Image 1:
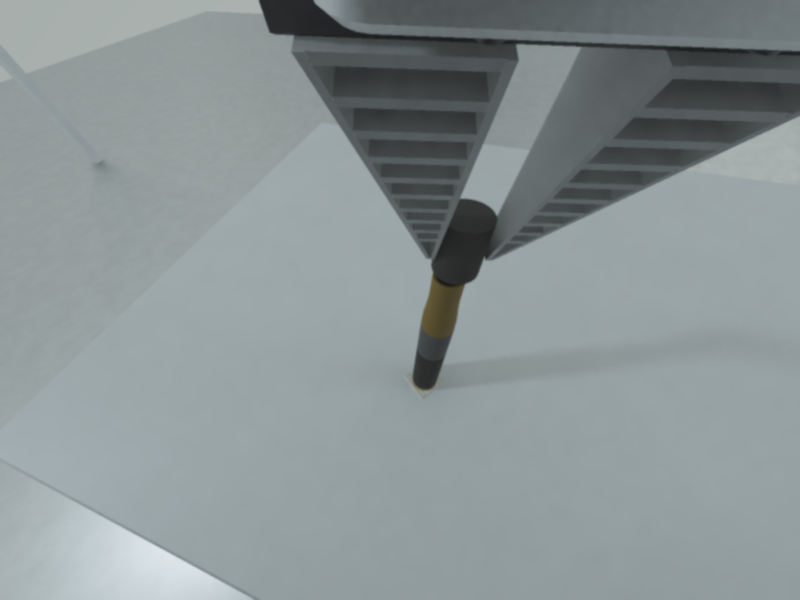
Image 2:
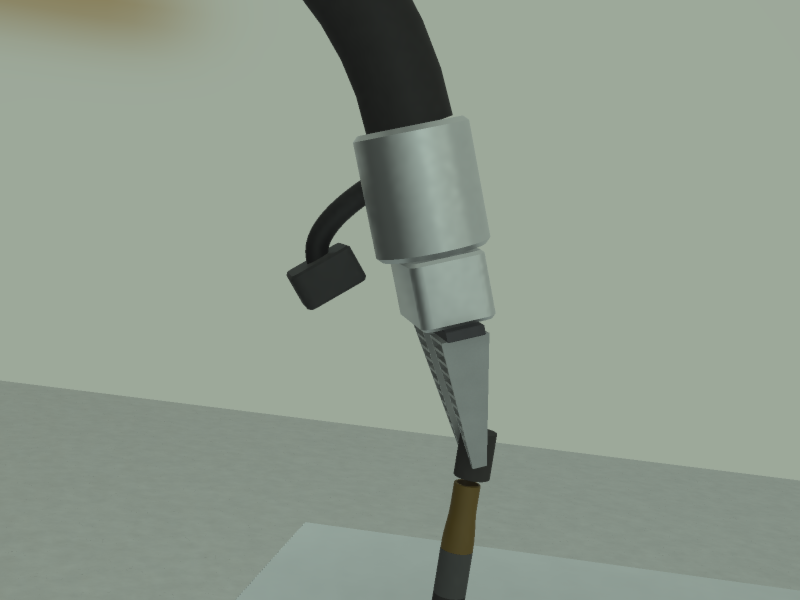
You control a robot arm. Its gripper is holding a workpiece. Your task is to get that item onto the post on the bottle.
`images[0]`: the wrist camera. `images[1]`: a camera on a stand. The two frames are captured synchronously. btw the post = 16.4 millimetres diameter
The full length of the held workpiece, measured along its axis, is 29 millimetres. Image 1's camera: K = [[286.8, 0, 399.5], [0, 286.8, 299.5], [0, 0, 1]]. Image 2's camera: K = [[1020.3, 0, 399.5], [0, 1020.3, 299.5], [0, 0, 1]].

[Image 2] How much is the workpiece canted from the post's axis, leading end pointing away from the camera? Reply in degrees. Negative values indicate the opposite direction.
0

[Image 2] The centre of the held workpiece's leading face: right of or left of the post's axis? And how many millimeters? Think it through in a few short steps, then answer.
Leading end at (471, 476), post at (467, 483)
Gap along the axis ≈ 4.7 mm
Pushed straight on, it lands at (470, 484)
Its miss has a component of 3.0 px right
Scale that way ≈ 1.65 px/mm
Offset = 3.0 / 1.65 = 1.8 mm
Answer: 1.8 mm right
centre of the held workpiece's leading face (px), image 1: (454, 267)
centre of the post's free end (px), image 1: (449, 276)
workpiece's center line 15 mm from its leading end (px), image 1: (461, 242)
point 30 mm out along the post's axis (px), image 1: (462, 224)
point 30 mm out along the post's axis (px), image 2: (475, 435)
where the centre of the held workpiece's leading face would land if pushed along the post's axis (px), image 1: (453, 273)
